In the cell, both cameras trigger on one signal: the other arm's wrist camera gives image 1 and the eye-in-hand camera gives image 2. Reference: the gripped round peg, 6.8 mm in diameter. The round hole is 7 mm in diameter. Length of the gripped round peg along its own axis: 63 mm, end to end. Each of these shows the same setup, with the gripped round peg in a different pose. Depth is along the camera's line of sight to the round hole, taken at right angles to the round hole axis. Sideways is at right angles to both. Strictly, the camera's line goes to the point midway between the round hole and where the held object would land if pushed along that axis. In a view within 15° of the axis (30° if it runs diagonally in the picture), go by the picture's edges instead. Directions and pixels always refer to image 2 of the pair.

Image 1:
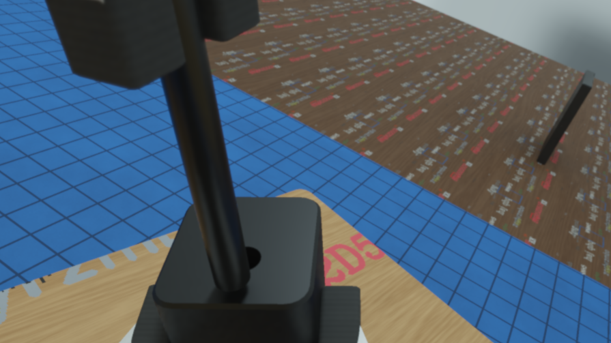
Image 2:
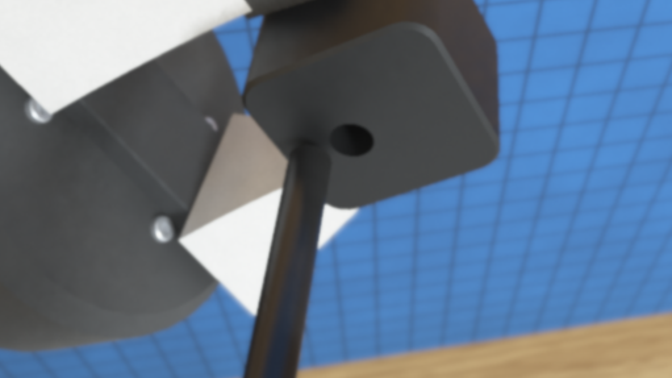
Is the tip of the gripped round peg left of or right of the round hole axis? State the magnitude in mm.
6 mm left
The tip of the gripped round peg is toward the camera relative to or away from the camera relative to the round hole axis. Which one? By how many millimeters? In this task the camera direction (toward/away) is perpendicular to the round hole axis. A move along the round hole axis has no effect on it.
4 mm away
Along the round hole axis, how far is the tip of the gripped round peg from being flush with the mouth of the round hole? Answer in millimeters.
2 mm

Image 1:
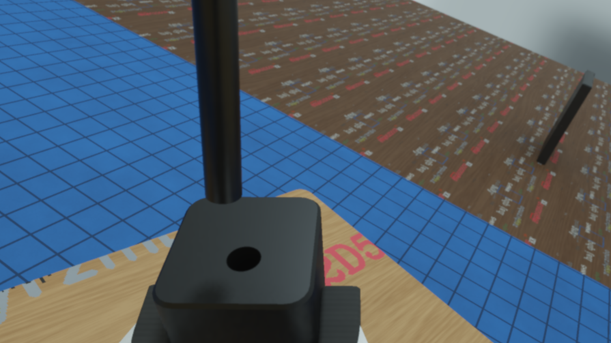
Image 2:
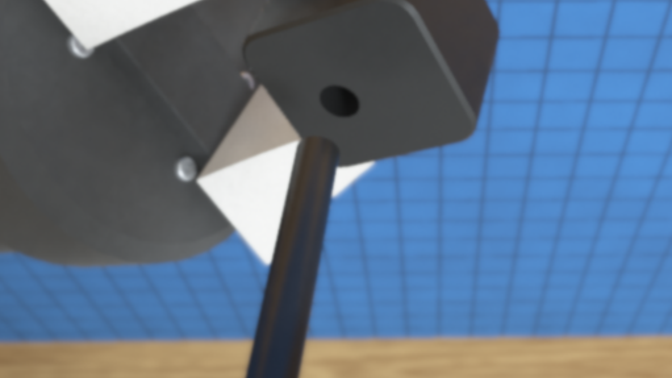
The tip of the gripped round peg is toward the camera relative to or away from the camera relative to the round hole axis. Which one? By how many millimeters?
3 mm toward
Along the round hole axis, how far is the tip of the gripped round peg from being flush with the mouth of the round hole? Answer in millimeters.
15 mm

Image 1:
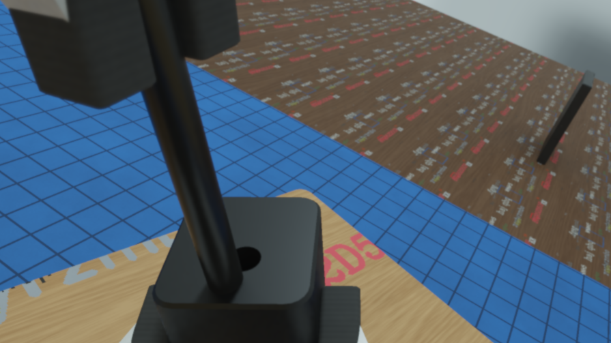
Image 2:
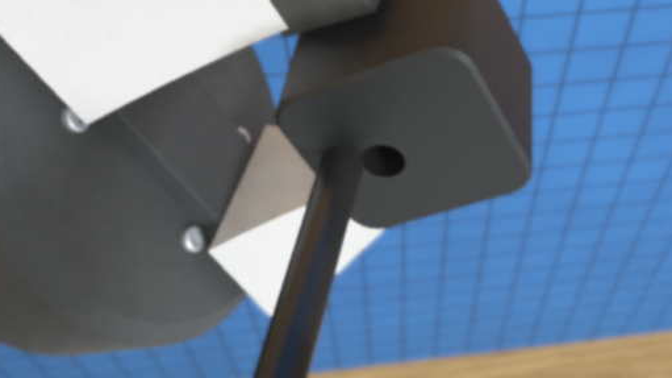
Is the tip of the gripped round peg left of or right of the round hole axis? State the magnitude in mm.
6 mm left
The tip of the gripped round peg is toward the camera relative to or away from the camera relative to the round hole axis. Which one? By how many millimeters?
2 mm away
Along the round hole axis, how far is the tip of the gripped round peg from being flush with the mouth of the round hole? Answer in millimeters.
0 mm

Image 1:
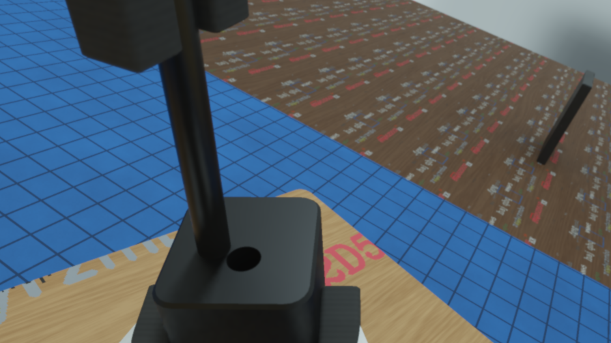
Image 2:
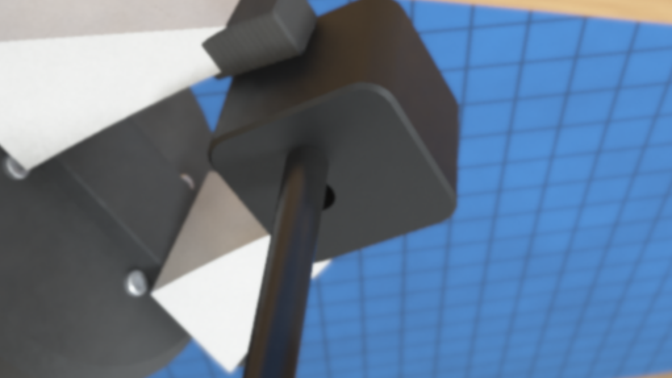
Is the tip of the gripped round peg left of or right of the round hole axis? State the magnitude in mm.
2 mm left
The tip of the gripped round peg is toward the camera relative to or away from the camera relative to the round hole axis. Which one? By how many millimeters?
7 mm toward
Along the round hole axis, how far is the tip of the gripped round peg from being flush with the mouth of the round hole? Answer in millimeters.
0 mm

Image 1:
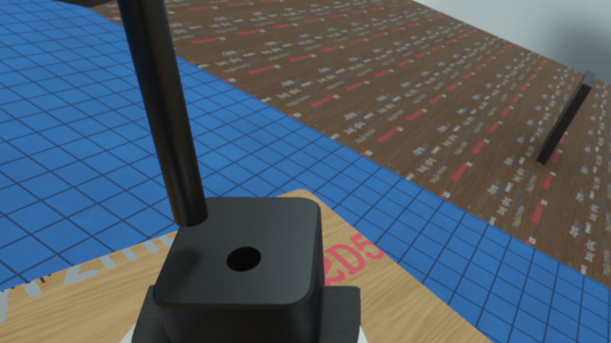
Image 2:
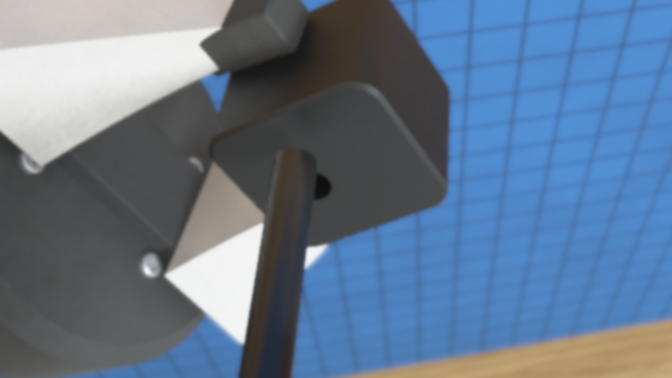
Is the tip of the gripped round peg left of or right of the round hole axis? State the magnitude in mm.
3 mm left
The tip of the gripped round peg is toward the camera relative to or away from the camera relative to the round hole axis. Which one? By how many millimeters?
11 mm toward
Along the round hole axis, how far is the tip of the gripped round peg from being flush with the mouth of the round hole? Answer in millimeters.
7 mm

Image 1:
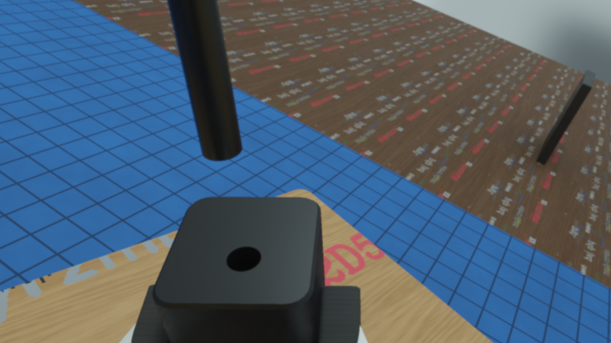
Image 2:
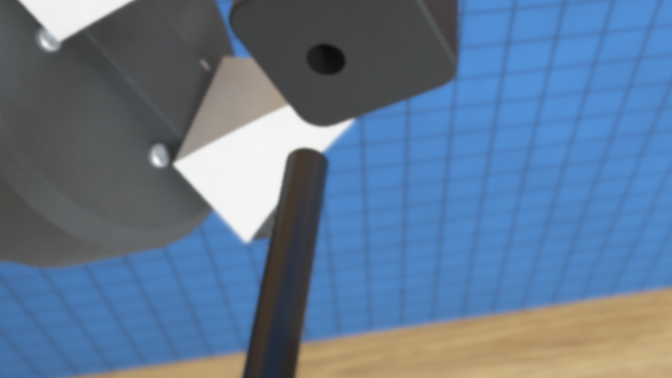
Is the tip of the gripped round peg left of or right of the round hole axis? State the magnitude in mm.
0 mm
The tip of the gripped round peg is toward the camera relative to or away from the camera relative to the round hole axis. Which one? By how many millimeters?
0 mm
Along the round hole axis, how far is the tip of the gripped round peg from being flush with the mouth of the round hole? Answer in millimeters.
26 mm
